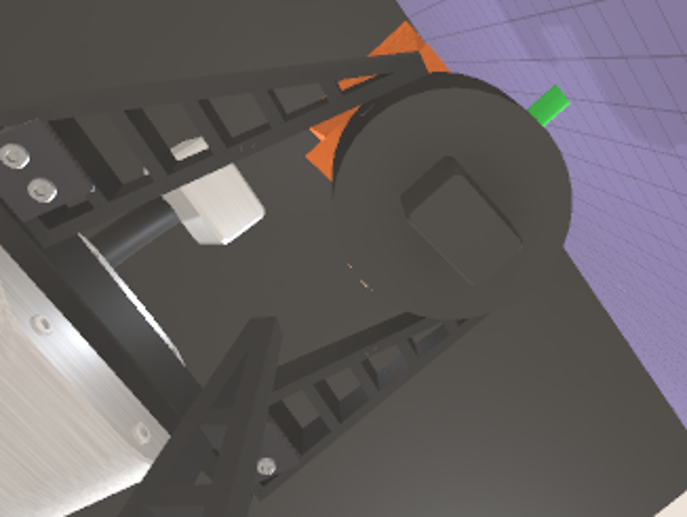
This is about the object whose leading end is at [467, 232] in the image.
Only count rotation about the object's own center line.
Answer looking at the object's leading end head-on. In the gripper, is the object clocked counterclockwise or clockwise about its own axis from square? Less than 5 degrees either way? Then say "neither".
Counterclockwise
